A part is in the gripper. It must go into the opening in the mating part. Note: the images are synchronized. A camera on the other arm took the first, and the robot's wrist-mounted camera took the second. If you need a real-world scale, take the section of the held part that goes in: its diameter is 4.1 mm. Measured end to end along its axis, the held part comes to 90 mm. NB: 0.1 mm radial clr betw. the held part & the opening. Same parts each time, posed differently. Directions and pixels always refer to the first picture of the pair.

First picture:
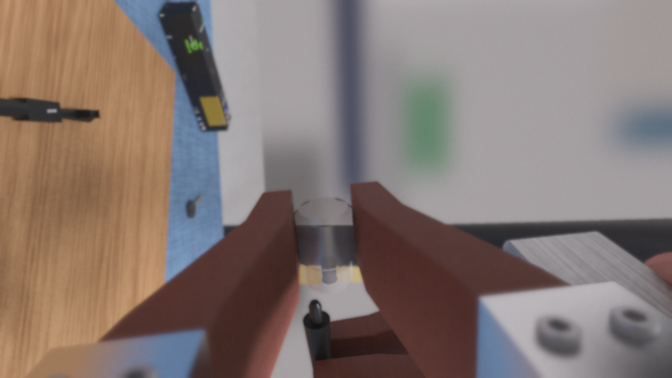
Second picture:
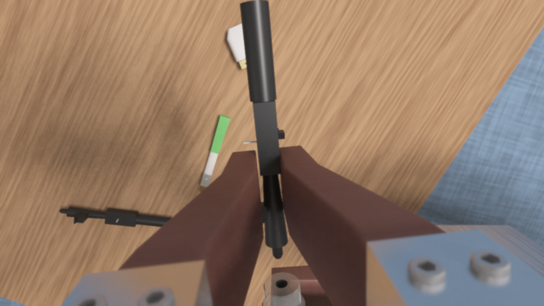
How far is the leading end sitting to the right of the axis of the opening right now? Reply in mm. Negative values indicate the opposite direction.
-5.3
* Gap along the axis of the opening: 8.0 mm

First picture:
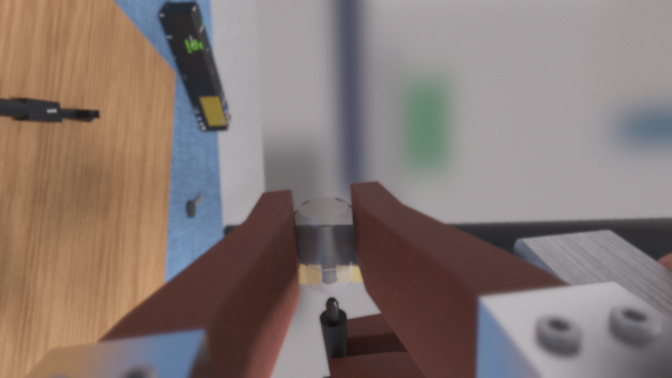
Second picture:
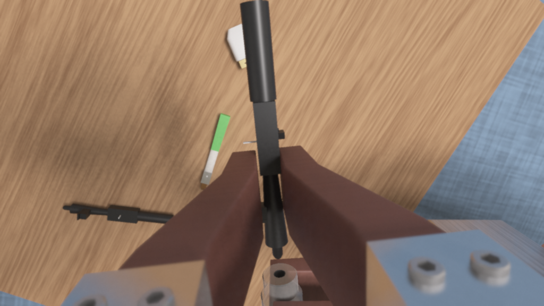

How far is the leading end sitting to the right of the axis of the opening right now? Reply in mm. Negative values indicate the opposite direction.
0.0
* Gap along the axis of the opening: 7.7 mm

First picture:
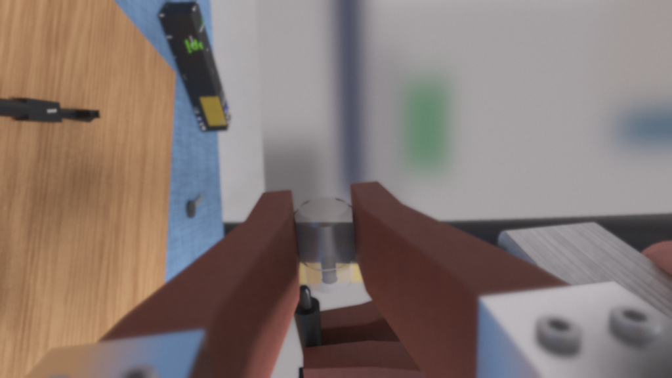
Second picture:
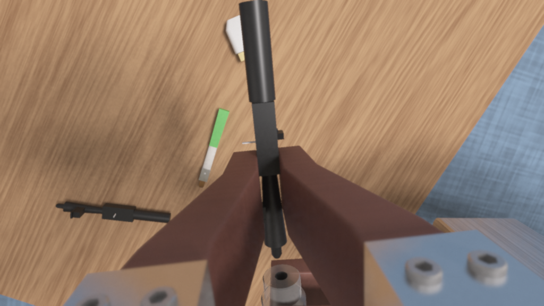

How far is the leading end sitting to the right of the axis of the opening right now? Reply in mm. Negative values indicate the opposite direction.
-8.1
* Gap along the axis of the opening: 2.5 mm

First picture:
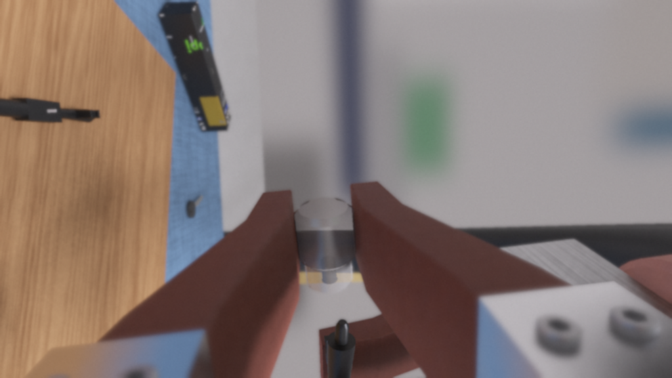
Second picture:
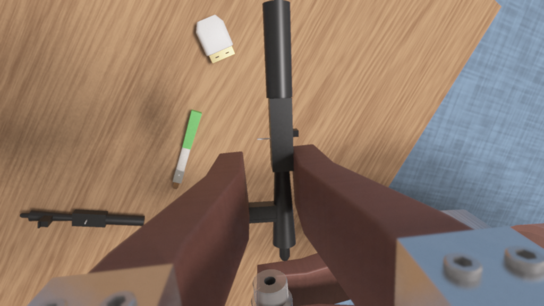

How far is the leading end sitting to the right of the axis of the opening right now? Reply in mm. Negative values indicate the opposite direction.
2.7
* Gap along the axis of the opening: 11.1 mm

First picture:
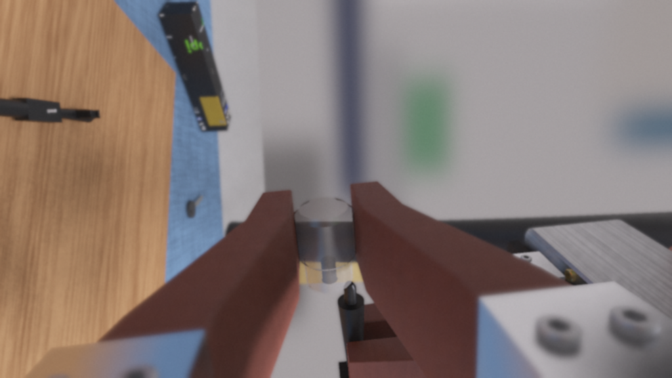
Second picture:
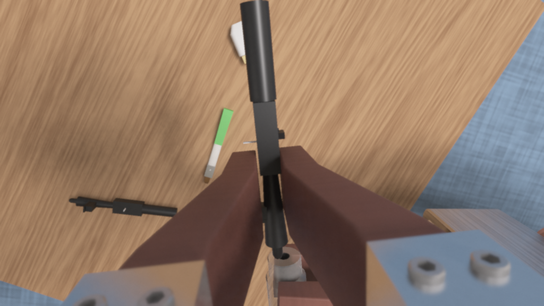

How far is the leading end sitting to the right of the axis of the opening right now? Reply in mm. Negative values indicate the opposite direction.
6.0
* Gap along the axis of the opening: 4.2 mm

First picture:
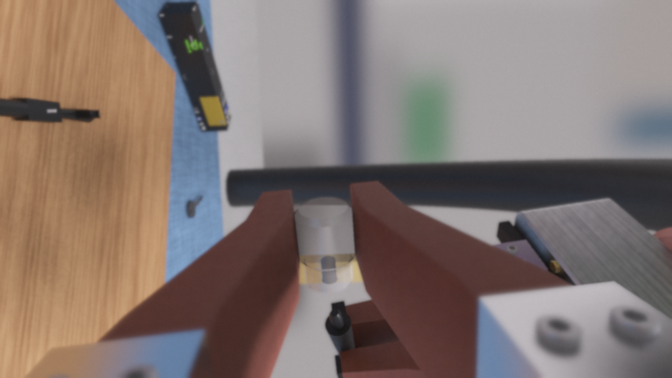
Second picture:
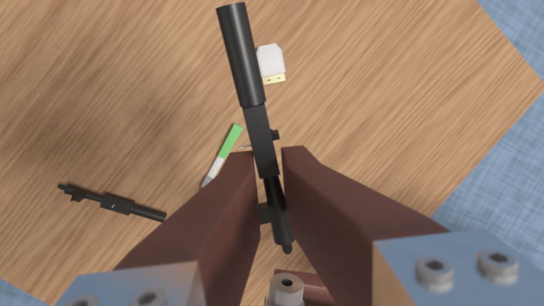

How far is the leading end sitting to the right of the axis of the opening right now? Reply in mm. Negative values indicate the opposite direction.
0.5
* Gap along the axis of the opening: 13.8 mm
